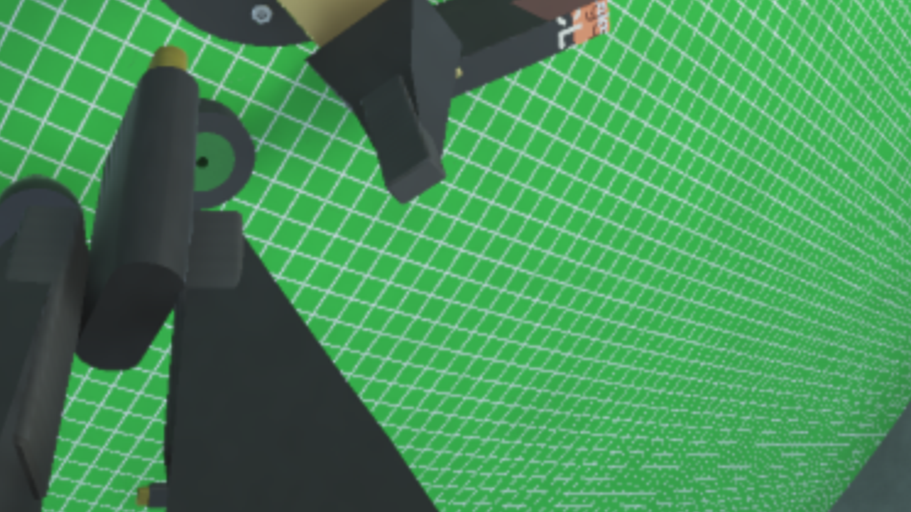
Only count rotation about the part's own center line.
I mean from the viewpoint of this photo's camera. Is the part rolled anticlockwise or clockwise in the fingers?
clockwise
